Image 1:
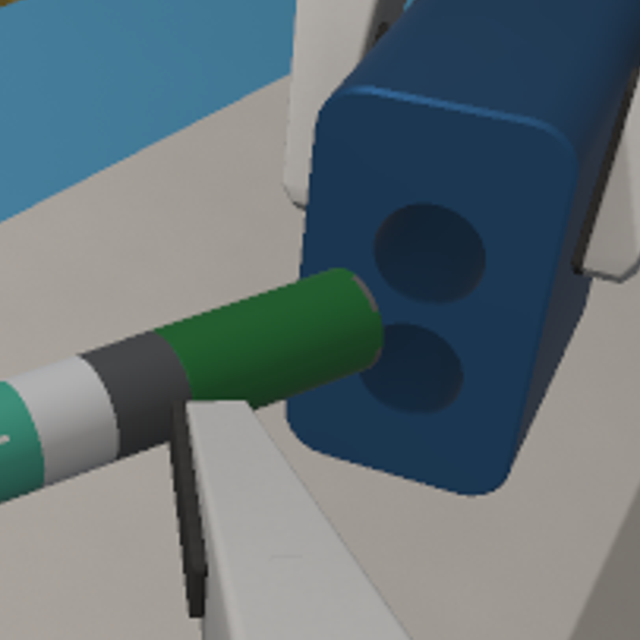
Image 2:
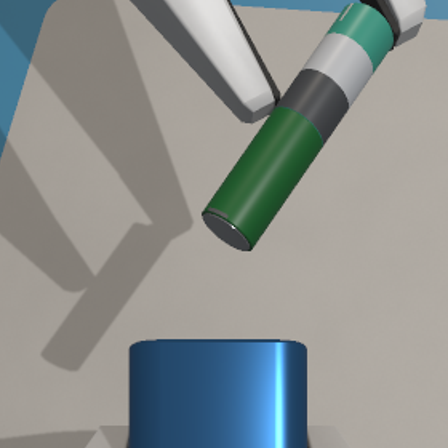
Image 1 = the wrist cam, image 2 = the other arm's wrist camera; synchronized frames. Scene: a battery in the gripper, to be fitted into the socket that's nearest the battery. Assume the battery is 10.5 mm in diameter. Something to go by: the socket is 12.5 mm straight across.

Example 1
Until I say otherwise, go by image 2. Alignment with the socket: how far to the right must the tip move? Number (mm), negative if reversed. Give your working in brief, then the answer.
Tip at [225, 233], socket at [214, 358]
Gap along the axis ≈ 20.9 mm
Pushed straight in, it lands at [225, 355]
Its miss has a component of 11.0 px to the right
Scale that way ≈ 5.84 px/mm
Offset = 11.0 / 5.84 = 1.9 mm
So: -1.9
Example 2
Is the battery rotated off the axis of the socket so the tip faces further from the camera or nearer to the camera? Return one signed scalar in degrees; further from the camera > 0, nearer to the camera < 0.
-2
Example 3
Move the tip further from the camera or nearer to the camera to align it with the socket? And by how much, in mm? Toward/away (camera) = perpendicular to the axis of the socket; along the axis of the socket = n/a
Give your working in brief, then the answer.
Image 2: tip at [225, 233], socket at [214, 358]
Image 1: tip at [352, 318], socket at [428, 255]
Let g be the gap along the axis, d the offset away from image 2's camera, and s the offset to the right in image 2
s ≈ 1.9 mm
In image 2 it looks 21.2 mm out along the axis: 0.99 g - 0.17 d = 21.2
In image 1 it looks 8.9 mm out along the axis: 0.53 g + 0.8 d + 0.29 s = 8.9
Solving: g = 20.8 mm, d = -3.4 mm
So: further, 3.4 mm
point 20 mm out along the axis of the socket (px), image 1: [369, 347]
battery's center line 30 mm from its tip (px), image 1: [87, 411]
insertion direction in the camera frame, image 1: [0.47, -0.56, 0.68]
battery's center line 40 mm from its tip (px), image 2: [355, 45]
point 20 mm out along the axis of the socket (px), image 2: [214, 244]
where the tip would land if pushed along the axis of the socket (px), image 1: [416, 224]
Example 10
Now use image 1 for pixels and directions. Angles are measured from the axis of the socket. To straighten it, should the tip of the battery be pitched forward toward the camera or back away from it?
The tip should be pitched back away from the camera.
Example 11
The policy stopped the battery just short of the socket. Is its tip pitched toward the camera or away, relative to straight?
Its tip is pitched toward the camera.
